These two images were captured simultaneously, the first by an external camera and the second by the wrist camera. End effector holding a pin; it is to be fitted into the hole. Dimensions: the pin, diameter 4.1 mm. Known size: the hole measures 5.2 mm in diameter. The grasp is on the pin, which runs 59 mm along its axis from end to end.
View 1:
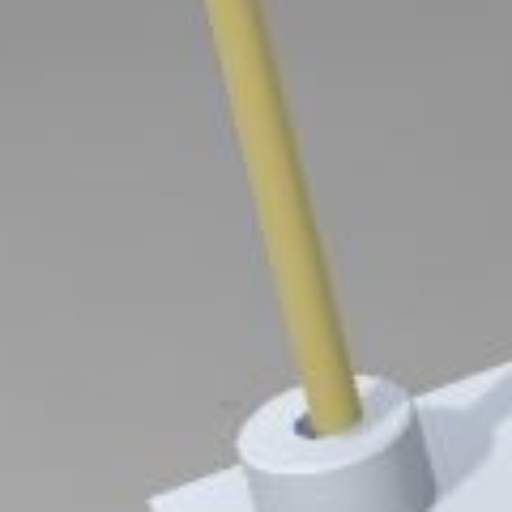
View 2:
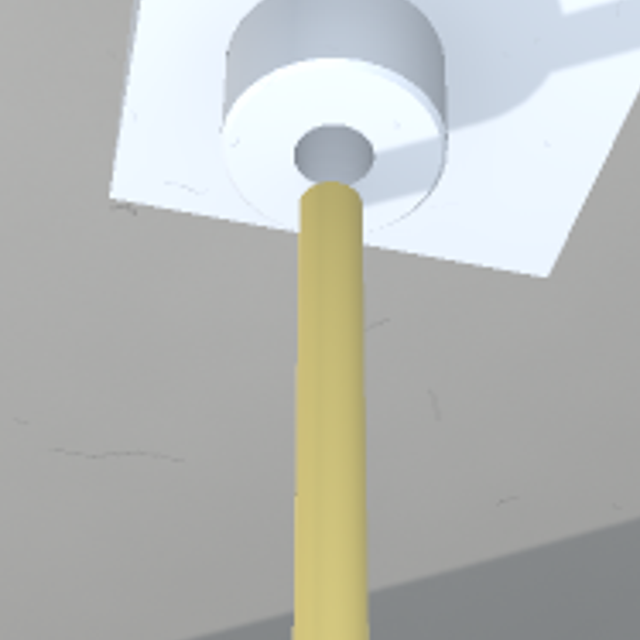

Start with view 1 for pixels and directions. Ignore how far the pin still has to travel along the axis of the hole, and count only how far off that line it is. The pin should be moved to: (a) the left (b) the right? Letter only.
a
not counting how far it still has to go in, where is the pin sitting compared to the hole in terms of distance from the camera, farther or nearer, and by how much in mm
nearer, 3 mm
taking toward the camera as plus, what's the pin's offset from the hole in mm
+3 mm
